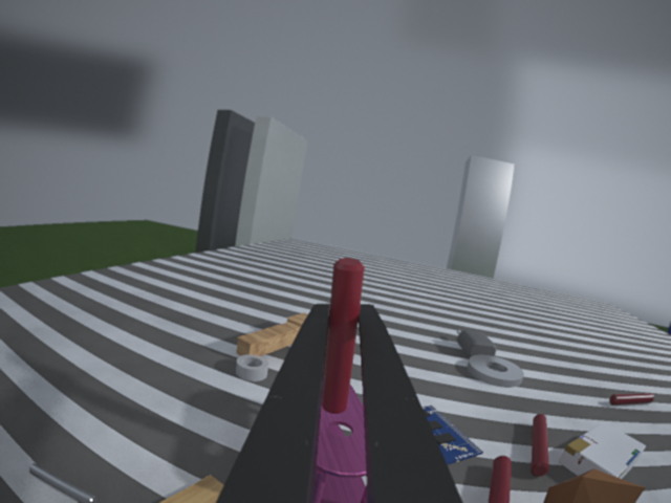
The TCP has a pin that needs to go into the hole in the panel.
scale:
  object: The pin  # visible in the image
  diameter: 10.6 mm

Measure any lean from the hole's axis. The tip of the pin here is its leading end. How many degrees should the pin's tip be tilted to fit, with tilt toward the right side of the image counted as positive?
-4°

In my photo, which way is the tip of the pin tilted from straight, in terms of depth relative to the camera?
Away from the camera

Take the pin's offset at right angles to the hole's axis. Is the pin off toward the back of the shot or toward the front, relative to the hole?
Toward the back

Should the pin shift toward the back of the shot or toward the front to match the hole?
Toward the front

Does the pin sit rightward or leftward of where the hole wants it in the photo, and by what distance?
Leftward, 4 mm
